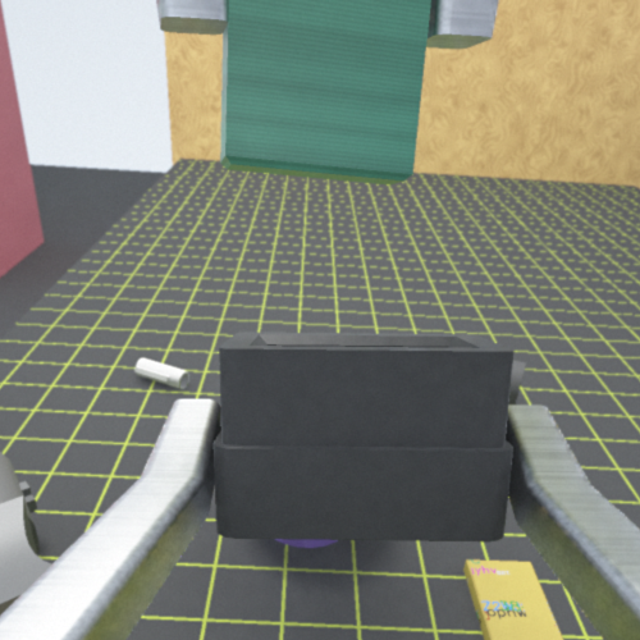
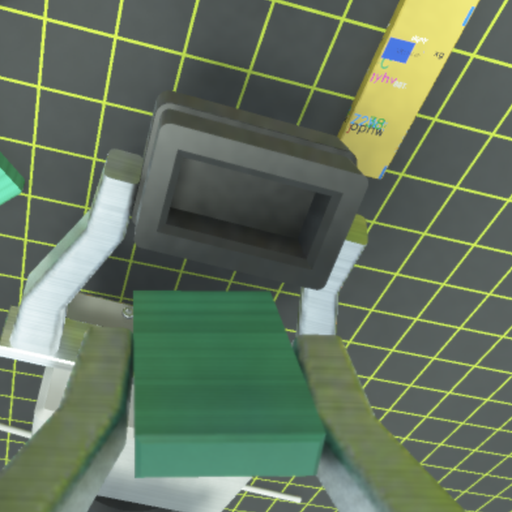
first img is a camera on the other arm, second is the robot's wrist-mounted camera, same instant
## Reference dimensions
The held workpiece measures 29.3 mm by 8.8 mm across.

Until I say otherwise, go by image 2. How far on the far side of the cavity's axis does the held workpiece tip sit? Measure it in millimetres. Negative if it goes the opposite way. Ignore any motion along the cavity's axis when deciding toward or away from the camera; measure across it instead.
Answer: 8.8
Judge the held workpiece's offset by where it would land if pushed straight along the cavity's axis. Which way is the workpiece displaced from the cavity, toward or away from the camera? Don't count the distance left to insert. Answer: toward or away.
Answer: away
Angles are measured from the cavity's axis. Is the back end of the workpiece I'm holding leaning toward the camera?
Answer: No.
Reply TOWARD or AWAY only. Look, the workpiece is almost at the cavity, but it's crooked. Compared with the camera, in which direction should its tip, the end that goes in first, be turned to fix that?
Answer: AWAY
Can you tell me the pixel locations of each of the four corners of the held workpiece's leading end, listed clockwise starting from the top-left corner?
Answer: [137, 292], [264, 293], [260, 320], [137, 320]
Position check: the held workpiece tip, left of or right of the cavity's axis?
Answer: Left
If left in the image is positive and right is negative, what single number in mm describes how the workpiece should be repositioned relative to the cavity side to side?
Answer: -14.7 mm
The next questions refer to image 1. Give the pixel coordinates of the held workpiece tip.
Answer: [315, 175]
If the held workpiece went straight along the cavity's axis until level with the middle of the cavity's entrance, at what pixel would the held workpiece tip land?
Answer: [313, 349]
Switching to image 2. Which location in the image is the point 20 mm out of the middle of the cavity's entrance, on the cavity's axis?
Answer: [257, 242]
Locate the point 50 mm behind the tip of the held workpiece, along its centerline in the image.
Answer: [228, 458]
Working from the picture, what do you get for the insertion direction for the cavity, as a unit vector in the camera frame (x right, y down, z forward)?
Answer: [0.01, -0.55, 0.83]
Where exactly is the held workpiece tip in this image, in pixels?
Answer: [200, 307]
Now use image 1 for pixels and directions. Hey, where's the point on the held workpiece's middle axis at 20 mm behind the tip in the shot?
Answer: [324, 29]
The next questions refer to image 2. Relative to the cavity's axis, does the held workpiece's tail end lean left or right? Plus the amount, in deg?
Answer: Right, 2°
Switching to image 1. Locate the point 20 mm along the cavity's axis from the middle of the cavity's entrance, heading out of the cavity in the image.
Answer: [364, 230]
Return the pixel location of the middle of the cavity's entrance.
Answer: [360, 340]
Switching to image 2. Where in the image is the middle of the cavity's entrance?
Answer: [248, 212]
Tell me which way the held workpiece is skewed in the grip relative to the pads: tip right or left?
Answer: Left
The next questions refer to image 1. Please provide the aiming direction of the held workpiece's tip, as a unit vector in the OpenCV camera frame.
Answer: [-0.06, 0.95, 0.30]
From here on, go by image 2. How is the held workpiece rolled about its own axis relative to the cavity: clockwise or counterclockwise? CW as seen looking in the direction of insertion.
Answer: Counterclockwise
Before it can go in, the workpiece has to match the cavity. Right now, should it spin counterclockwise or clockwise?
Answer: clockwise
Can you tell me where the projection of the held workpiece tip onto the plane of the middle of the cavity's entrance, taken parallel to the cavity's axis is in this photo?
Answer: [196, 258]
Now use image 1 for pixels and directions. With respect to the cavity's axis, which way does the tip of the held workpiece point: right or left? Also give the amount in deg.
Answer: Left, 3°
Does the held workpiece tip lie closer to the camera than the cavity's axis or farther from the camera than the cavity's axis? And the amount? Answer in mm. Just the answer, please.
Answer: Closer, 14.9 mm
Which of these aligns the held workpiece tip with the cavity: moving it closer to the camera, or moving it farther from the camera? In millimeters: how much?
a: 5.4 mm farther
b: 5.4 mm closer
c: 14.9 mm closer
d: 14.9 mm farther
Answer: d
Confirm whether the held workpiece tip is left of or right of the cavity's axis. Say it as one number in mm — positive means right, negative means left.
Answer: -8.5
